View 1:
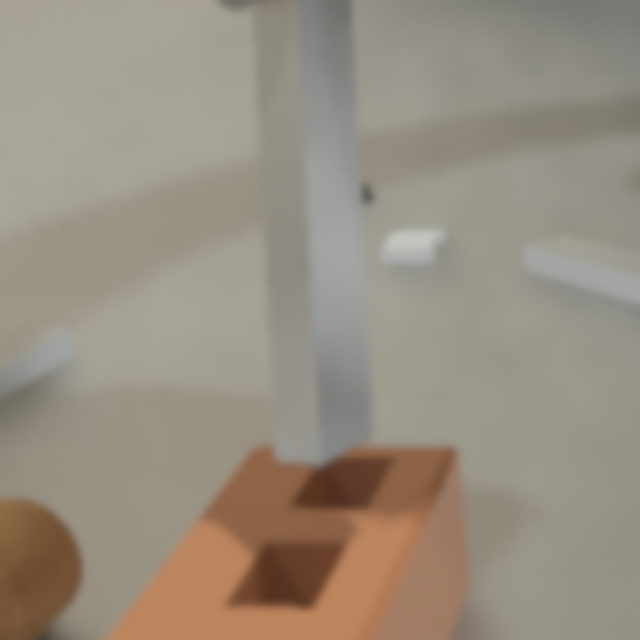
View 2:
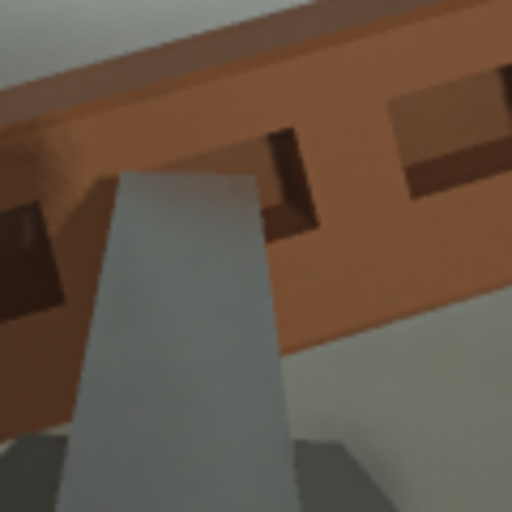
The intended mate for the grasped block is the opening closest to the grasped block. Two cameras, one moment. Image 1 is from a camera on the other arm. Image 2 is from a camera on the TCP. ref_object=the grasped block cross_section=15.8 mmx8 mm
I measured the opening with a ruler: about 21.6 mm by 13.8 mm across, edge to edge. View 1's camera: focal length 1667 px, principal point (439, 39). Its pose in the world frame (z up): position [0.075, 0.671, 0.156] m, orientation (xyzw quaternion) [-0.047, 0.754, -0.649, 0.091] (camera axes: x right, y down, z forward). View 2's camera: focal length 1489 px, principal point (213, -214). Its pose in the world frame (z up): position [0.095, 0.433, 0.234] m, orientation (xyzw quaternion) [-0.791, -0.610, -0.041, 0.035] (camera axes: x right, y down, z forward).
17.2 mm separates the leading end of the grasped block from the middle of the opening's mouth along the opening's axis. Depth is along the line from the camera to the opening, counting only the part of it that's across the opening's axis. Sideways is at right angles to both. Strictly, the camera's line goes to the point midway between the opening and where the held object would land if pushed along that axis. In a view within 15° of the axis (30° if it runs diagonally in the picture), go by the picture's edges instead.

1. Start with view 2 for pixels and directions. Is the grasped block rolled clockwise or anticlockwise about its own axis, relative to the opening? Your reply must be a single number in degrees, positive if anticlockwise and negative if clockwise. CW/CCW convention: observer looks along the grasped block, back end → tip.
-16
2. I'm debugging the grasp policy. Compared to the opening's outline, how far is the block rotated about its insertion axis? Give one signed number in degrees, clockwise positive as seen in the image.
16°
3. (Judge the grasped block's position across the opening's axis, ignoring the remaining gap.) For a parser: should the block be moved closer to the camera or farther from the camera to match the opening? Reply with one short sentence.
It should be moved farther from the camera.
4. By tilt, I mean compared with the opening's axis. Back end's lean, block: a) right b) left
b
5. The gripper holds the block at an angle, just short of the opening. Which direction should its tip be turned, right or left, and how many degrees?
Left, 6 degrees
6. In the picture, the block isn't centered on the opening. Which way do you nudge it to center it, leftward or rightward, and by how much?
Rightward, 5 mm
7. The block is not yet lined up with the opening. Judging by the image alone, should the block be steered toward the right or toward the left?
Toward the right
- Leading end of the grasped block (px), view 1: (325, 452)
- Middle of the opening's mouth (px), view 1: (288, 573)
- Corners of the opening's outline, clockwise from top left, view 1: (265, 541), (349, 542), (313, 608), (223, 606)
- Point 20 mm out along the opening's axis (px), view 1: (277, 448)
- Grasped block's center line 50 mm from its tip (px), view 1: (309, 128)
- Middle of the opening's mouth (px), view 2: (227, 200)
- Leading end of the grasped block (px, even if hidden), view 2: (187, 205)
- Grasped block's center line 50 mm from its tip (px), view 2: (182, 379)
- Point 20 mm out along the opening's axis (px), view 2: (247, 247)
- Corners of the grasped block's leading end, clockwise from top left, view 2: (127, 175), (249, 178), (247, 234), (125, 231)
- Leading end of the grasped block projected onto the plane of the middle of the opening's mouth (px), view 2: (175, 168)
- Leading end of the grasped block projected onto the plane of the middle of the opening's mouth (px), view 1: (335, 557)
